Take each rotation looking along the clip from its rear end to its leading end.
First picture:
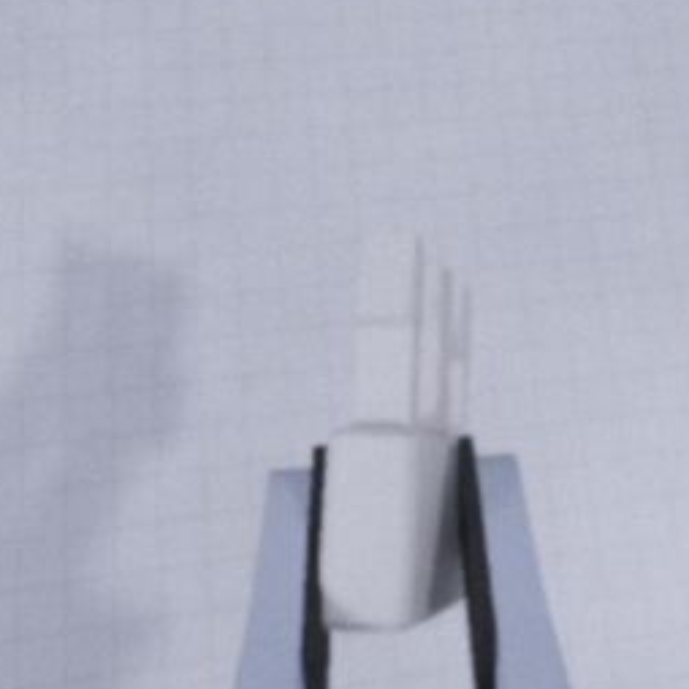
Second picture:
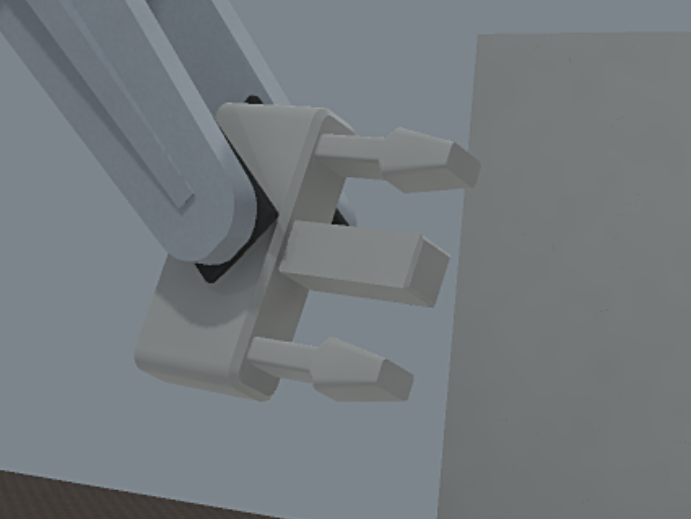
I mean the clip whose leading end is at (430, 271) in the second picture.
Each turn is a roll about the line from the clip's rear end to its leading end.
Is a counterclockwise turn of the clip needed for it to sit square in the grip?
no
